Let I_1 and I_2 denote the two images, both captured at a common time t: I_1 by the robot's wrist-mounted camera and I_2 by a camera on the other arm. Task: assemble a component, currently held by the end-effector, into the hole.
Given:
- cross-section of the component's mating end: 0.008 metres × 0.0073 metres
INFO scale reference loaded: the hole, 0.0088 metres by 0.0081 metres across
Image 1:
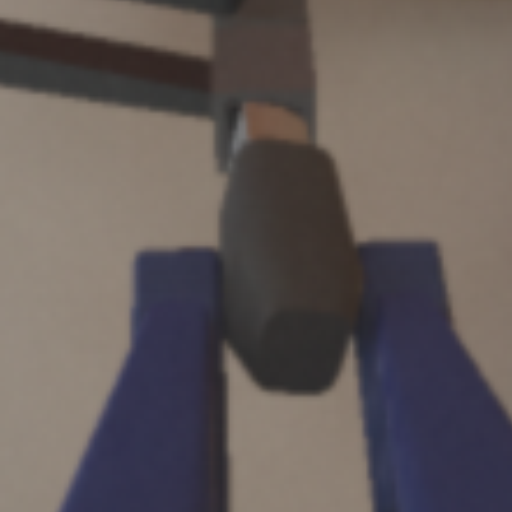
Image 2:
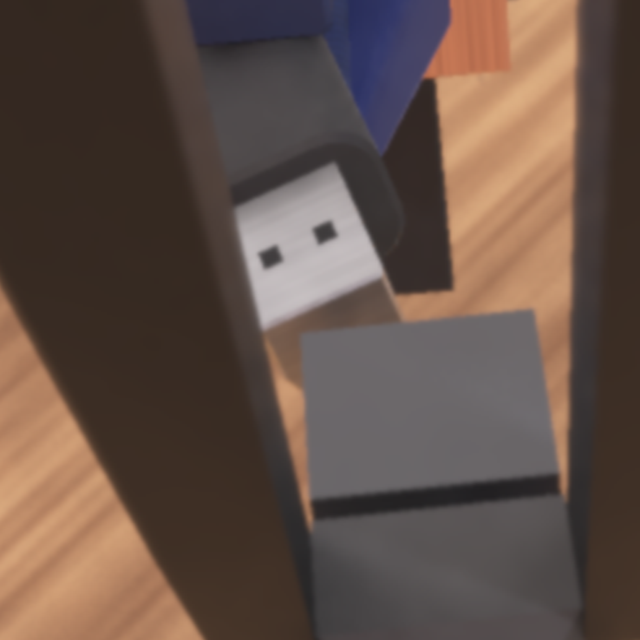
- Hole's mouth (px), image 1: [265, 133]

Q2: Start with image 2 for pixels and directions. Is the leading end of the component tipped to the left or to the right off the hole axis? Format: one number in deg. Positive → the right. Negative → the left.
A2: 11.6

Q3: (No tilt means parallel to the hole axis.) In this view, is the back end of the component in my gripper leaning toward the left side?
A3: Yes
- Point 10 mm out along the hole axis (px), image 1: [268, 191]
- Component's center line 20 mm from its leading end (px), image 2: [266, 161]
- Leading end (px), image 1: [267, 136]
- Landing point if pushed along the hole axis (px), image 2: [346, 411]

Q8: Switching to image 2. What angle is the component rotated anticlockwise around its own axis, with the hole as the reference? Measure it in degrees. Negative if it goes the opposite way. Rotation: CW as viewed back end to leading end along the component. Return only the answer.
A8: -14.0
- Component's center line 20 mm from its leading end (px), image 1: [283, 238]
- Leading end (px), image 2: [342, 344]

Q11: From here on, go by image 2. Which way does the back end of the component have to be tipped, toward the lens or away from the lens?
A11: Toward the lens
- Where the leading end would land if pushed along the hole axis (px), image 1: [265, 103]

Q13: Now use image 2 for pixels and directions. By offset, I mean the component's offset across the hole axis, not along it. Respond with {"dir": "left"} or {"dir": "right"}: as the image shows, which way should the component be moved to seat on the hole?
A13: {"dir": "right"}

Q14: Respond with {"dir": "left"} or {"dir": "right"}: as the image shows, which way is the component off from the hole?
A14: {"dir": "left"}
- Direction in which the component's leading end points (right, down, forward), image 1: [-0.12, -0.57, 0.81]
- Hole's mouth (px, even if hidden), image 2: [425, 402]
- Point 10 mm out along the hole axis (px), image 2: [413, 289]

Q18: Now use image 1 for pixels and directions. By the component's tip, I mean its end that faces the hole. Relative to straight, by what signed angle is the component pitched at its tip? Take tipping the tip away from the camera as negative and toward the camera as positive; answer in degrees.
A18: -11.6°

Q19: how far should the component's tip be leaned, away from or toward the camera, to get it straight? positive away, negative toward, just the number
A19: -11.6°
